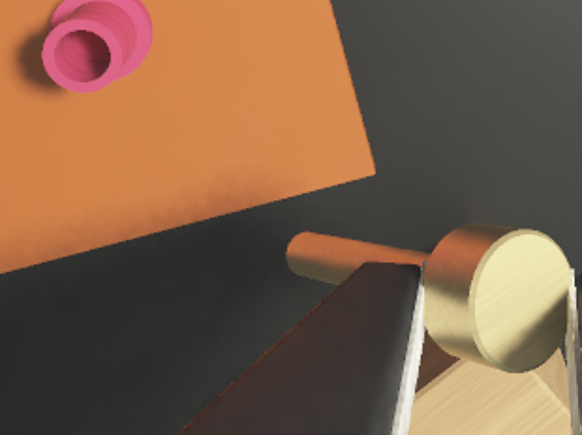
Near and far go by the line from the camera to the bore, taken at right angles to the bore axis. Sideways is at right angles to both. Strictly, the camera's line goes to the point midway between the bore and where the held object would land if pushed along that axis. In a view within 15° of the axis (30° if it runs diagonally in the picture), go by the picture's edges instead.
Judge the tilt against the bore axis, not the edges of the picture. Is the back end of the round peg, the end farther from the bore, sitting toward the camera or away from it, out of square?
Toward the camera
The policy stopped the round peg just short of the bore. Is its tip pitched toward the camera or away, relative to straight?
Its tip is pitched away from the camera.
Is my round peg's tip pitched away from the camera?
Yes.
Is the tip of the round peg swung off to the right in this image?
No.
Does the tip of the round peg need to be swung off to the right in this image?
Yes.
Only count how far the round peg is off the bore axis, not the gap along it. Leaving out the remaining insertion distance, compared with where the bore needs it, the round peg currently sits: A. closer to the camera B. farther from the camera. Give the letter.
B
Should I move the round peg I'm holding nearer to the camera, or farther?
I should move it nearer.
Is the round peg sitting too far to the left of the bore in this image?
No
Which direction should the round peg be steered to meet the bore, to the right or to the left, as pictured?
It should be steered to the left.
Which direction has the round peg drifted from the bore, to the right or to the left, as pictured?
It has drifted to the right.
